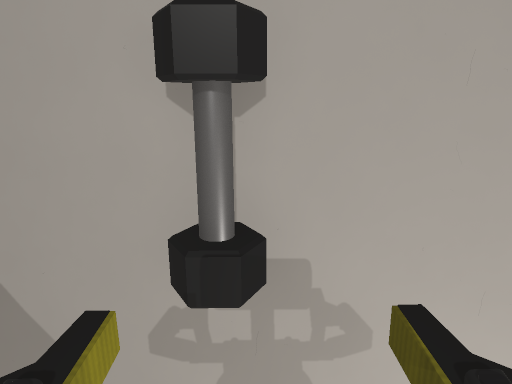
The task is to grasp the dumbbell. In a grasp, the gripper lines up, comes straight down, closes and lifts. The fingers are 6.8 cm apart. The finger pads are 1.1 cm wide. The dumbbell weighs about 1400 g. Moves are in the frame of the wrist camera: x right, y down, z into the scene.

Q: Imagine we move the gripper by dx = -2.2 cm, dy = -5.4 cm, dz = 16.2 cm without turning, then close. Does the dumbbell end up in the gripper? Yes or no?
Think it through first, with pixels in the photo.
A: Open fingertips: [174, 162] and [273, 161]
Their height above the table: 1.4 cm
Way in: clear.
The fingers overlap it by 2.8 cm from their tips.
Width at the pads: 2.4 cm
Once gripped, the pads press on it head-on.
Weight: about 1400 g
Center of mass: [214, 162], 0.3 cm horizontally from the middle of where it's gripped
The pads can hold that.
Answer: Yes
